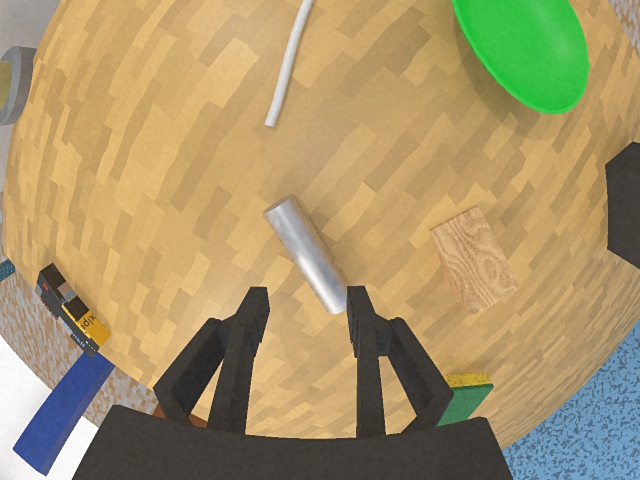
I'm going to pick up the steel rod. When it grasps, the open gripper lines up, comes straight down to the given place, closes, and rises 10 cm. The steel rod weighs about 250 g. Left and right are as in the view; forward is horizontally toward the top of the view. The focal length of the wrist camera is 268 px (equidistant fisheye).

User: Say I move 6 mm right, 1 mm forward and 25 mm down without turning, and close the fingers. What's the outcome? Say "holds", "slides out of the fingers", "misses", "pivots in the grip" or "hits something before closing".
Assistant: holds

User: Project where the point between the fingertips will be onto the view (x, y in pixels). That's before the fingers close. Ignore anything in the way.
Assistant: (318, 277)
